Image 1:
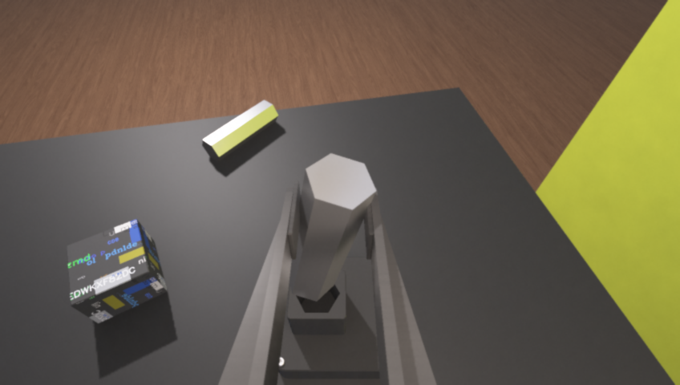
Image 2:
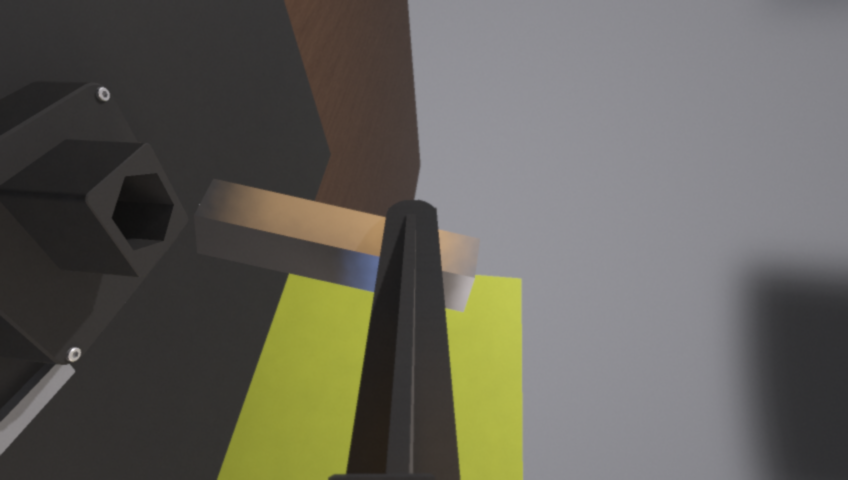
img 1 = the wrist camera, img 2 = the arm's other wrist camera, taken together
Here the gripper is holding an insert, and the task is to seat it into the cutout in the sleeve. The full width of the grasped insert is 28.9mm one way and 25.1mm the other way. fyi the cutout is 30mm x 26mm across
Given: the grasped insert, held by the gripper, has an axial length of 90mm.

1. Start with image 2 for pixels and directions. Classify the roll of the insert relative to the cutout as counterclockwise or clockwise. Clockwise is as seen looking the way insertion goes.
clockwise

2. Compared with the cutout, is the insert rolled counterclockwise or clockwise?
clockwise

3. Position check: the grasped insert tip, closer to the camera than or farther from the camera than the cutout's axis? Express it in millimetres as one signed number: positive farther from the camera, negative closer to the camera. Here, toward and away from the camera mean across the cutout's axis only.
-4

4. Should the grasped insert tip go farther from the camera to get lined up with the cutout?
yes

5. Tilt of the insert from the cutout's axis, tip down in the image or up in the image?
up

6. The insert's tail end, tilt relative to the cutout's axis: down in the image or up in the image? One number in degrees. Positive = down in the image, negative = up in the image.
+9

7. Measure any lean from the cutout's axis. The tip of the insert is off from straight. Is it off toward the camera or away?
toward

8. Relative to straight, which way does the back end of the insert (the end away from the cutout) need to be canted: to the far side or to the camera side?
Camera side
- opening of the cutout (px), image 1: [317, 293]
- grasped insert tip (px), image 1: [310, 278]
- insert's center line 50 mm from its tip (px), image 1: [324, 233]
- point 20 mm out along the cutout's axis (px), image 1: [315, 280]
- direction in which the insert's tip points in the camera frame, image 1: [-0.20, 0.62, 0.76]
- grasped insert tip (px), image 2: [215, 216]
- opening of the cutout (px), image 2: [145, 210]
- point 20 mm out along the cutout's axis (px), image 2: [197, 214]
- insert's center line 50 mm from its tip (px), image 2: [357, 248]
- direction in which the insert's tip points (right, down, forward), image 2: [-0.98, -0.22, -0.02]
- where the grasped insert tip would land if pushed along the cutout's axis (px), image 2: [137, 211]
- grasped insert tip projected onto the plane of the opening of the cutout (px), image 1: [313, 297]

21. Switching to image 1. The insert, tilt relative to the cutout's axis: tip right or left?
left

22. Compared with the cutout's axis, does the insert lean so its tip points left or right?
left
